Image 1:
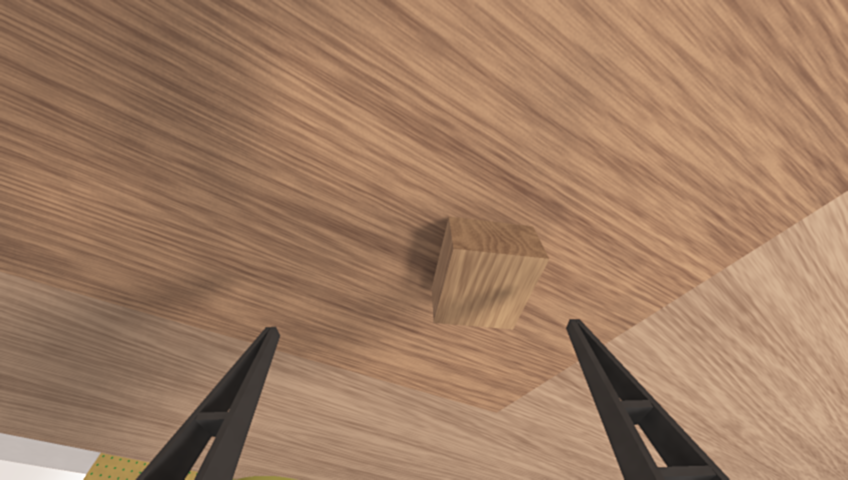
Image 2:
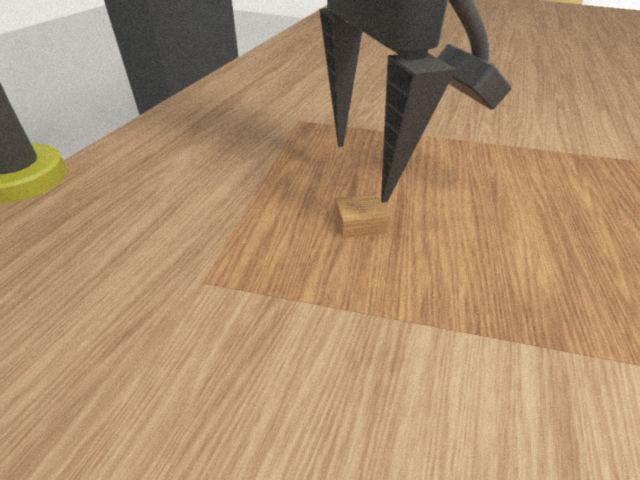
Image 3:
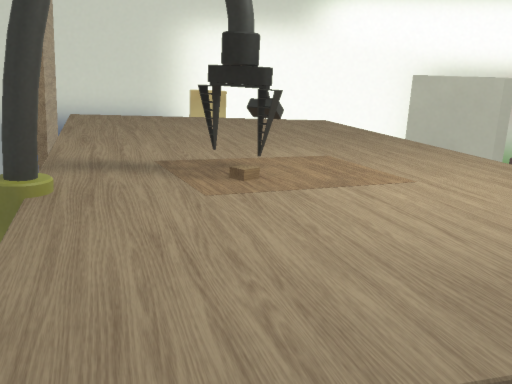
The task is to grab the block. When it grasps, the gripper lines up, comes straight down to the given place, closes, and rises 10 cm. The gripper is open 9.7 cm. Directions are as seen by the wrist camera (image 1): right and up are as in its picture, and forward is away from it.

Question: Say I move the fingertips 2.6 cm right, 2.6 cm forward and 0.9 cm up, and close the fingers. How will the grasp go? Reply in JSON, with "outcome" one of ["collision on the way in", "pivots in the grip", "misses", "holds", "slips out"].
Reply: {"outcome": "holds"}

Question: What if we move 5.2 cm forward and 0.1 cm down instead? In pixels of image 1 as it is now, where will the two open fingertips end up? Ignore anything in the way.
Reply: (325, 302) and (521, 297)

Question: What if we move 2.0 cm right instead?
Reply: (337, 331) and (625, 323)

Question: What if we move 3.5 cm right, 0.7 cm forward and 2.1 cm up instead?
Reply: (384, 266) and (656, 260)
